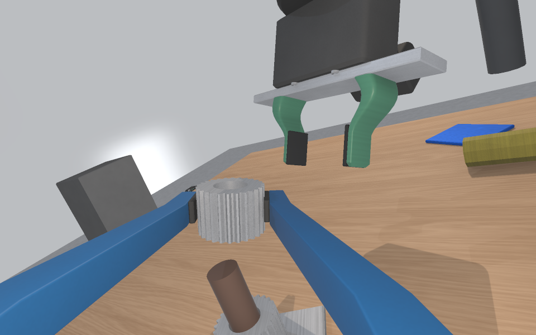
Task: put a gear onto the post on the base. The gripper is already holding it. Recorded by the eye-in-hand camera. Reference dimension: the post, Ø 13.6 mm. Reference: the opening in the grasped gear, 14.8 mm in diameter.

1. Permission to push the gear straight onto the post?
No. Swing the gear's top 20° to the left, pivoting on its bottom. Move the gear 11 mm to the left and 9 mm toward the viewer. Then push it straight on.

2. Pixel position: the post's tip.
x=222, y=269

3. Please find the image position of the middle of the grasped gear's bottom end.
x=232, y=229

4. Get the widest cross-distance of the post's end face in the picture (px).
34 px

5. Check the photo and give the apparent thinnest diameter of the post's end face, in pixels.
16 px

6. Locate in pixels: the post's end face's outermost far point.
x=219, y=262

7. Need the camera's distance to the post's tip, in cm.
13.7 cm

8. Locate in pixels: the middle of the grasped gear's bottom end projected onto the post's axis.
x=212, y=248

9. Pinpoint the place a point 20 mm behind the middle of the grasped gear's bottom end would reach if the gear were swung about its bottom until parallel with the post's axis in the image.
x=214, y=189

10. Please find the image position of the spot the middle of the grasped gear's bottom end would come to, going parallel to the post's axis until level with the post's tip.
x=240, y=249

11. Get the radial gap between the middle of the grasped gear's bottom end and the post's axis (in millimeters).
14 mm
